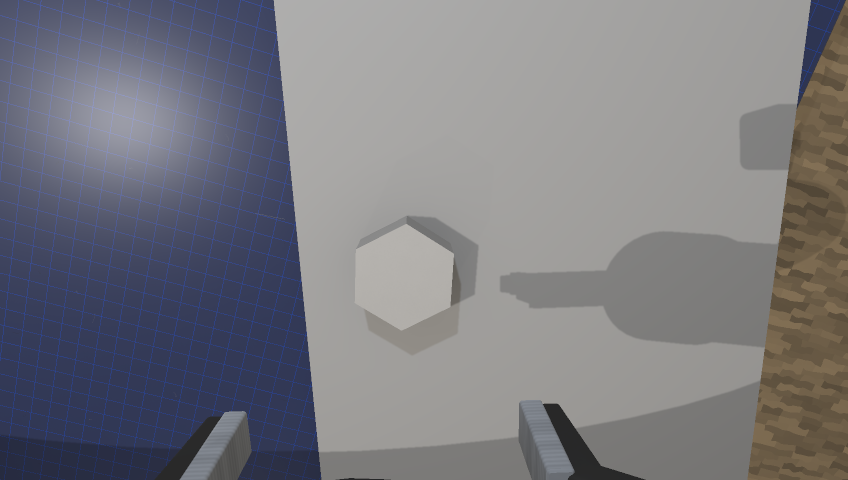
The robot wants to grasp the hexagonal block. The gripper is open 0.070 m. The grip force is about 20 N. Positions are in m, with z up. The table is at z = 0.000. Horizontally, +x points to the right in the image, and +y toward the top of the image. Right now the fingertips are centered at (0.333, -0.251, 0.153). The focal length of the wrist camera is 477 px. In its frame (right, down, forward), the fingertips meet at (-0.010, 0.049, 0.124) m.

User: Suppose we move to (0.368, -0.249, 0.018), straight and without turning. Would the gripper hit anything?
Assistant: Yes.

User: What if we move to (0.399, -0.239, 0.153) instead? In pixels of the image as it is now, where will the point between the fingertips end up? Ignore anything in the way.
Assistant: (641, 379)

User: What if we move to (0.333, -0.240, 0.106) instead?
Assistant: (391, 315)

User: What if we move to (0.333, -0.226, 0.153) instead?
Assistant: (382, 334)

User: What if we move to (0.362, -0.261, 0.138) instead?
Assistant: (485, 422)

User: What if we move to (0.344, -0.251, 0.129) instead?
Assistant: (424, 379)

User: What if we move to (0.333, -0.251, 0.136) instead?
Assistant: (387, 392)

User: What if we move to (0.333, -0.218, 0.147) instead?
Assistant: (383, 298)
